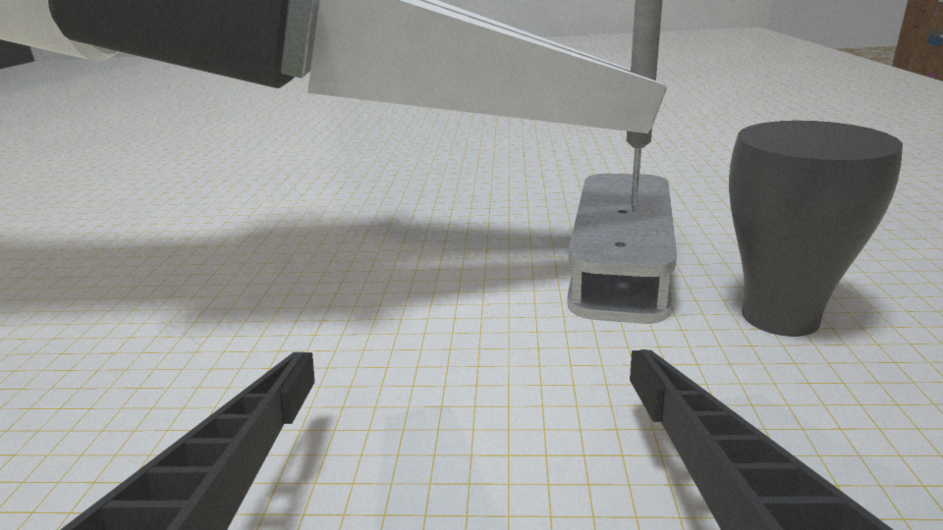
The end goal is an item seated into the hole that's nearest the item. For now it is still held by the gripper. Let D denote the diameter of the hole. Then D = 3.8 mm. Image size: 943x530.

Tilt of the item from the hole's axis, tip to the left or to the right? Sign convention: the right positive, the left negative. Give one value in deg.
0.0
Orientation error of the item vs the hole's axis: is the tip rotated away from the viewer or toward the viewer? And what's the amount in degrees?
0.0°
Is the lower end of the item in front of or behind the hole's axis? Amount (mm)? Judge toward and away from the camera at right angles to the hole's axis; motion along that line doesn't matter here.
in front, 4 mm
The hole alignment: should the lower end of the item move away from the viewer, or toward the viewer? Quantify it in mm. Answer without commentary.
away, 4 mm
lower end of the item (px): [633, 212]
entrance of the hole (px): [622, 211]
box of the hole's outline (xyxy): [617, 209, 627, 213]
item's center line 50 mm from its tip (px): [643, 72]
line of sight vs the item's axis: 68.2°
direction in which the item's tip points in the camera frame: [0.05, 0.89, 0.45]
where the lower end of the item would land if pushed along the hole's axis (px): [633, 216]
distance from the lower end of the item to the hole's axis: 6 mm
